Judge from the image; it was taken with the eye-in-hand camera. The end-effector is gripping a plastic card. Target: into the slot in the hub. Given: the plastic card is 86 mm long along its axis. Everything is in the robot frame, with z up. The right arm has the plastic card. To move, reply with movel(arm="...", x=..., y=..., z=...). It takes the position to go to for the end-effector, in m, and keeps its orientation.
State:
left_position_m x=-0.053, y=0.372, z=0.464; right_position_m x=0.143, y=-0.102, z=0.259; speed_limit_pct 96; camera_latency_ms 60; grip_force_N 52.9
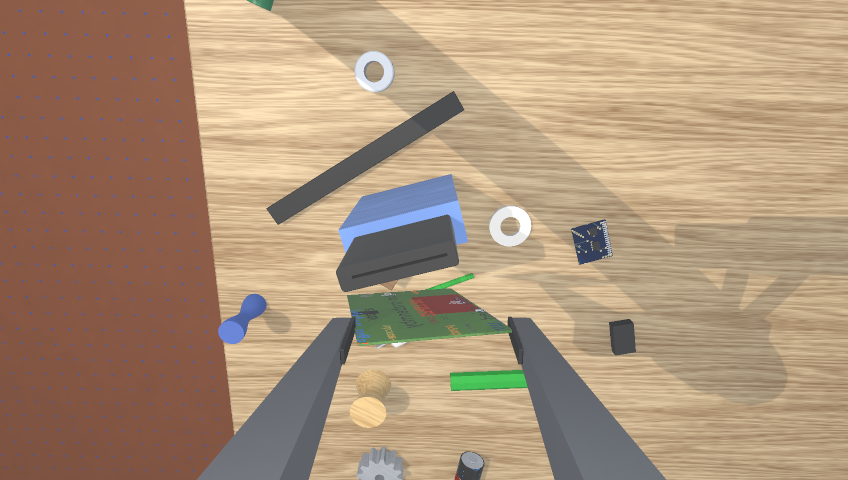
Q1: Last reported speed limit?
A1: 96%
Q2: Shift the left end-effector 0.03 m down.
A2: movel(arm="left", x=-0.053, y=0.372, z=0.434)
